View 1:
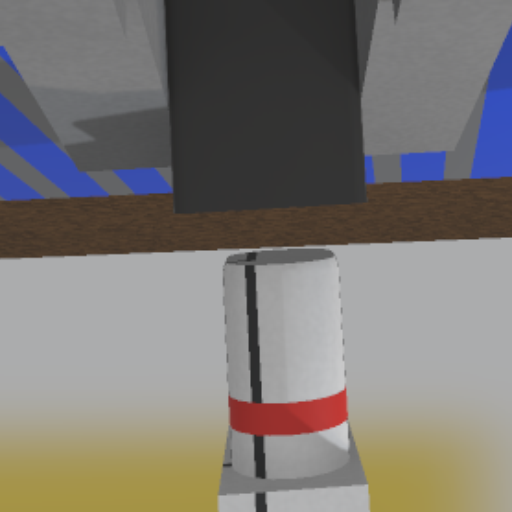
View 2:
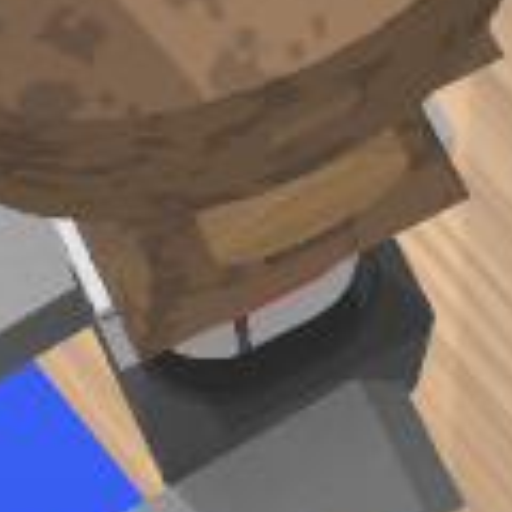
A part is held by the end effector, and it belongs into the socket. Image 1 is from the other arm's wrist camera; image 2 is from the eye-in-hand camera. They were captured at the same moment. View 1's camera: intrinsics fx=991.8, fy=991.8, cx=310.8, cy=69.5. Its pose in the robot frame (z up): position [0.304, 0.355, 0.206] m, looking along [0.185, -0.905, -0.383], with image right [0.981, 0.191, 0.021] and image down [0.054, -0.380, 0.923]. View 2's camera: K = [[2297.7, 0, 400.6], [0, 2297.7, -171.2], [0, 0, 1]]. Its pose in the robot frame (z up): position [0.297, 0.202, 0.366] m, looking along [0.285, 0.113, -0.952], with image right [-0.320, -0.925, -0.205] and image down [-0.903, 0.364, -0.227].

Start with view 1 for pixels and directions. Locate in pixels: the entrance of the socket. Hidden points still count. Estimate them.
(270, 203)

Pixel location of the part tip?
(279, 256)

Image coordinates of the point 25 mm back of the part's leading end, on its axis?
(292, 491)

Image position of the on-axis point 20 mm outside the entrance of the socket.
(280, 388)

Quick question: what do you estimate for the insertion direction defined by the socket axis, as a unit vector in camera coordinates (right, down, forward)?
[-0.06, -0.99, 0.09]

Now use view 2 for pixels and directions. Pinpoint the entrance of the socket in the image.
(252, 291)

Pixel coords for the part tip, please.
(247, 267)

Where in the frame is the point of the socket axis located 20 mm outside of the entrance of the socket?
(247, 232)

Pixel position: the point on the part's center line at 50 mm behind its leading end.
(225, 79)

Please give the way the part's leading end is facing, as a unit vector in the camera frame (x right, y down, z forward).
[-0.03, 0.40, 0.91]

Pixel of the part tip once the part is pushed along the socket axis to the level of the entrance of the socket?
(248, 283)

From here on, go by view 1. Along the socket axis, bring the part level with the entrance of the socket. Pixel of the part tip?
(277, 202)

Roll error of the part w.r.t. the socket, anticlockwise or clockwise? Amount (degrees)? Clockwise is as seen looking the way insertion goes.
0°

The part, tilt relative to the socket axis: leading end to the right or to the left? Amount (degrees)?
0°

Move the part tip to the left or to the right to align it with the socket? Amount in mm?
left, 0.7 mm

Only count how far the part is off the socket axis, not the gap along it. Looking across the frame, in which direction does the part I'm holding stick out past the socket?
To the right.
